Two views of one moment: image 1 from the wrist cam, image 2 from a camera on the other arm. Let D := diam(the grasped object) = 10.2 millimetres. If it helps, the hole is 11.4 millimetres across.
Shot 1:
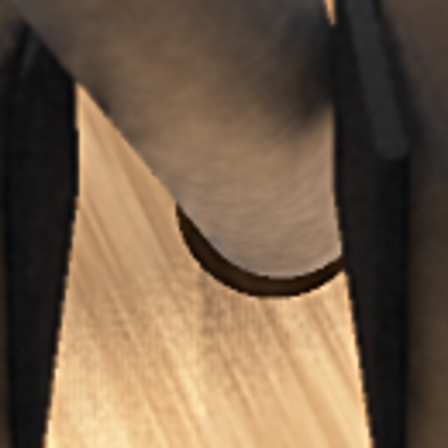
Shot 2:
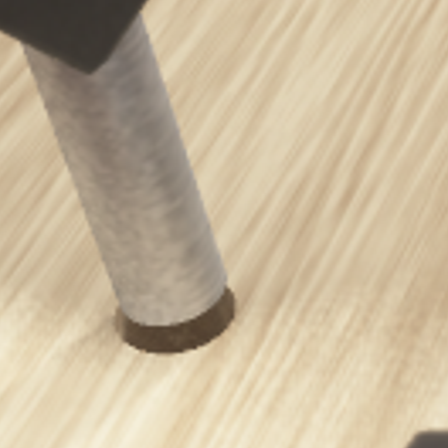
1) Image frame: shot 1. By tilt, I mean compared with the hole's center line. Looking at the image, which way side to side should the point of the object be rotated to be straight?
Left
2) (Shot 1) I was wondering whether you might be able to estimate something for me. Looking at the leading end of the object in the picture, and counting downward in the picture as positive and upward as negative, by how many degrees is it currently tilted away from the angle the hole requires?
-3°
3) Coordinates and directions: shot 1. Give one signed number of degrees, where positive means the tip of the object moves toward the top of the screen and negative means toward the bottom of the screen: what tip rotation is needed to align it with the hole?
-3
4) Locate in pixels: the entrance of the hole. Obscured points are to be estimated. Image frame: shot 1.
(273, 199)
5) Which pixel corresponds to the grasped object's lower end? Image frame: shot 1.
(280, 186)
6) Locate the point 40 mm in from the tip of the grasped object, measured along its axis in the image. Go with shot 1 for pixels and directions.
(204, 36)
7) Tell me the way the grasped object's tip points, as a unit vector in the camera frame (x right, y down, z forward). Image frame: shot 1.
[0.12, 0.30, 0.95]
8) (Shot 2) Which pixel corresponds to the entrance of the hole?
(175, 312)
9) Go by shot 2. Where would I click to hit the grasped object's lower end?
(173, 288)
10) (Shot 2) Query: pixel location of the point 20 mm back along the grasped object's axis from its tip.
(112, 117)
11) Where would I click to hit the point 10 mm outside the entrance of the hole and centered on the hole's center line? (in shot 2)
(157, 231)
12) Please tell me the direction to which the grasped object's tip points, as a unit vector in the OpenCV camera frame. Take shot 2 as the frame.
[0.12, 0.73, 0.68]
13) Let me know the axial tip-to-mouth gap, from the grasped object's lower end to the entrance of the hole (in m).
0.0033 m
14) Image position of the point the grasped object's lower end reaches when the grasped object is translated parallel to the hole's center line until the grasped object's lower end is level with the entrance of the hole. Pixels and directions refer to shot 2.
(178, 314)
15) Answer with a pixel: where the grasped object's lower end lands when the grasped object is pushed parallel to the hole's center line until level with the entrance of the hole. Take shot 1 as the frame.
(280, 198)
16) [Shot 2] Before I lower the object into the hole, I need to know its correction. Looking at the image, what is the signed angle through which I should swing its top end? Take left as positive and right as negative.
-5°
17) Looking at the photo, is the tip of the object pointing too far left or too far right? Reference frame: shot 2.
It's pointing too far right.
